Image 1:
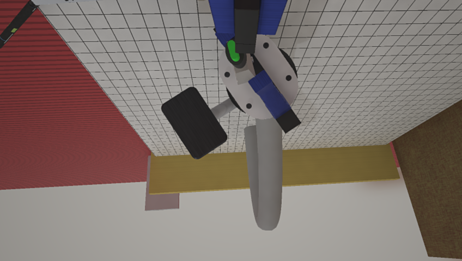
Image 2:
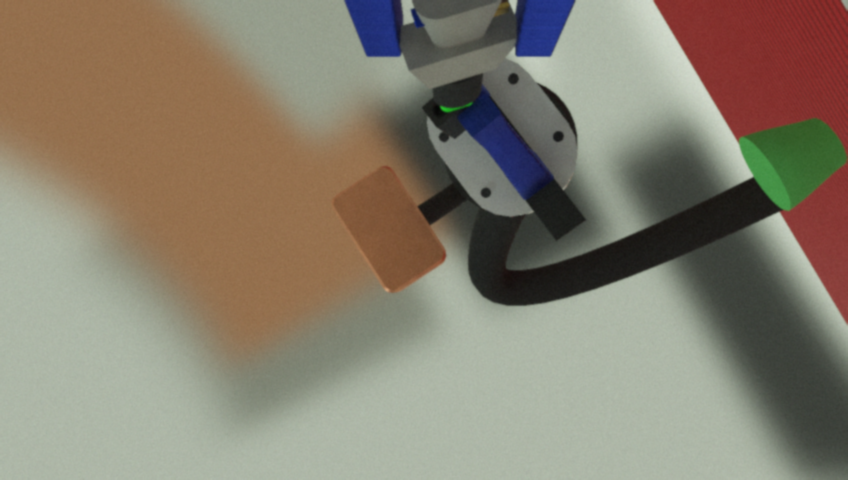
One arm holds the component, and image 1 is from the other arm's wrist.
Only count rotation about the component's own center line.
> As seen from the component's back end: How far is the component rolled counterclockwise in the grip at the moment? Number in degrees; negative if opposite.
+20

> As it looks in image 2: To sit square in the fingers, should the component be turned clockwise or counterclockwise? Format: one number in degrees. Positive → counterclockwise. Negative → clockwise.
-20
